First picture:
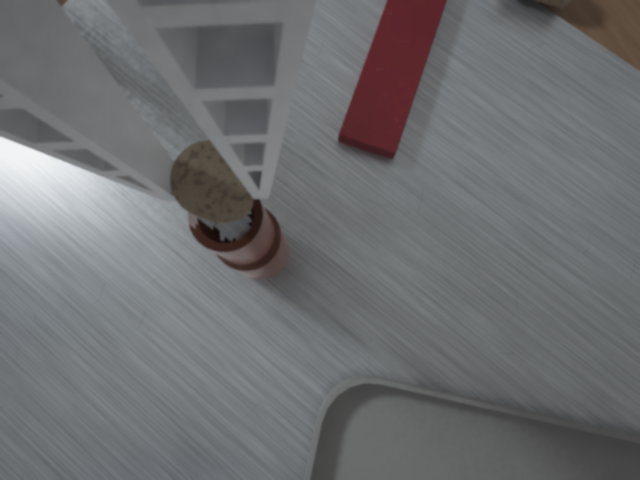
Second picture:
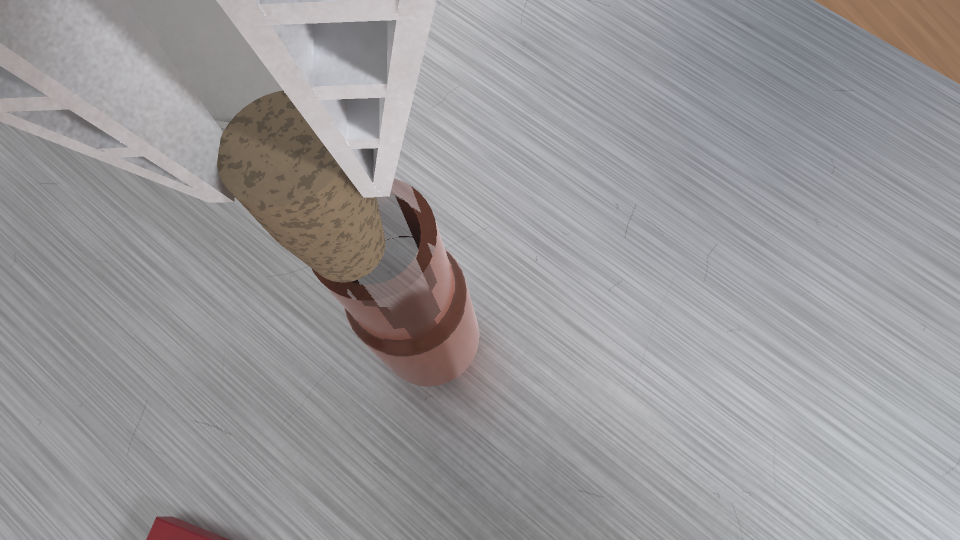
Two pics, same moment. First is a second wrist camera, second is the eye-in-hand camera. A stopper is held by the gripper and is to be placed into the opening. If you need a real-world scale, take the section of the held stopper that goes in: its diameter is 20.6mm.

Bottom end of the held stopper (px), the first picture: (231, 199)
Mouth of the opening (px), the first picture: (225, 215)
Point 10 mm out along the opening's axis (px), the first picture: (219, 208)
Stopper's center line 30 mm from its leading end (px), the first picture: (215, 183)
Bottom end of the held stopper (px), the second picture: (347, 246)
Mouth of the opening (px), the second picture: (370, 236)
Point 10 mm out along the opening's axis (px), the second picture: (360, 219)
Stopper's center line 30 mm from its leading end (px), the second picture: (298, 169)
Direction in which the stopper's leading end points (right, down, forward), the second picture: [0.11, 0.40, 0.91]
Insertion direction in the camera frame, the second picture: [0.06, 0.30, 0.95]
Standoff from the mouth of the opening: 6 mm
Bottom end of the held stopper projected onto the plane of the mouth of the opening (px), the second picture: (353, 255)
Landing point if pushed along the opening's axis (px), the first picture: (234, 204)
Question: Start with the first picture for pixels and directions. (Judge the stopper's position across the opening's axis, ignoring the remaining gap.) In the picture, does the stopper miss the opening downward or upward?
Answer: It misses upward in the picture.
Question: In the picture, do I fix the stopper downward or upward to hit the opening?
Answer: Fix it downward in the picture.
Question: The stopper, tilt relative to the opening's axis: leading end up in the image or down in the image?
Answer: Up
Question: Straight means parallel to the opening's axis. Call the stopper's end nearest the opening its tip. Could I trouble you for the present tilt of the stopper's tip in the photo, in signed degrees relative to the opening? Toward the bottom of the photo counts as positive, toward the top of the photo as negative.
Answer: -6°
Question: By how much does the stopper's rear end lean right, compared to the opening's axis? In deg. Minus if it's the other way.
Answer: 3
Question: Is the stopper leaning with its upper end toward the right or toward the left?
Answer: Its upper end is leaning toward the right.
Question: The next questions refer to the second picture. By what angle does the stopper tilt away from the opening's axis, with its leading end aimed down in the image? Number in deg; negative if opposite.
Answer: 6
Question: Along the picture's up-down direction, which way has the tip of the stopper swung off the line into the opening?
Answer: Downward
